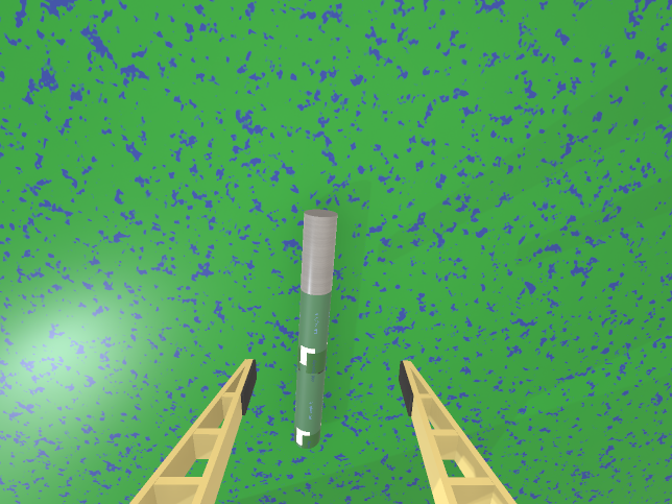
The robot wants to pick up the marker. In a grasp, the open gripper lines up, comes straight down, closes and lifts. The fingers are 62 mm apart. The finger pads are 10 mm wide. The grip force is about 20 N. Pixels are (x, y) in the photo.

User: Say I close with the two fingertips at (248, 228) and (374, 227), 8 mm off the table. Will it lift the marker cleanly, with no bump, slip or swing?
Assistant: Yes
